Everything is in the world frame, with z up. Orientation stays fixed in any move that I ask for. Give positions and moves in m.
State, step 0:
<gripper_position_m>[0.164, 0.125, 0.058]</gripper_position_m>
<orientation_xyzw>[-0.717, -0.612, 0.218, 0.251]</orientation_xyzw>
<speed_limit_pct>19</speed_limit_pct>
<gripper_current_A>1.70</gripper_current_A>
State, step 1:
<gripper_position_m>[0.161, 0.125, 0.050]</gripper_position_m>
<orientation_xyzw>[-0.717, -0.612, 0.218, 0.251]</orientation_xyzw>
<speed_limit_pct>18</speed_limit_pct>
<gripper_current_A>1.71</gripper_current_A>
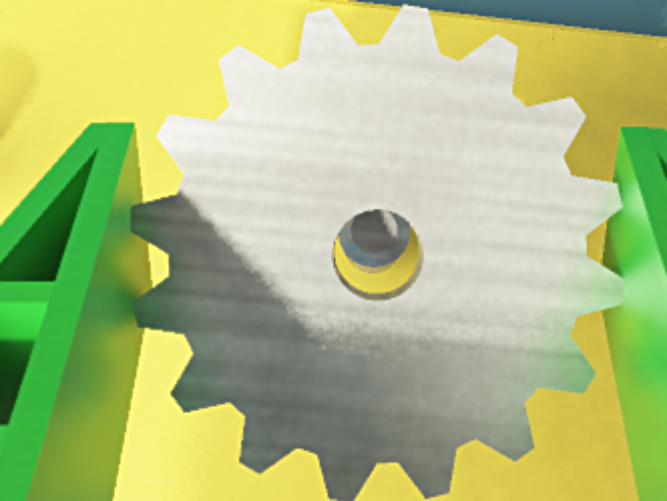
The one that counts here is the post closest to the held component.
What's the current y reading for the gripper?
0.125
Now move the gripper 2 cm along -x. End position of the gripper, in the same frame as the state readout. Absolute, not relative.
[0.141, 0.125, 0.050]
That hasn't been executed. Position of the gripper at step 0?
[0.164, 0.125, 0.058]
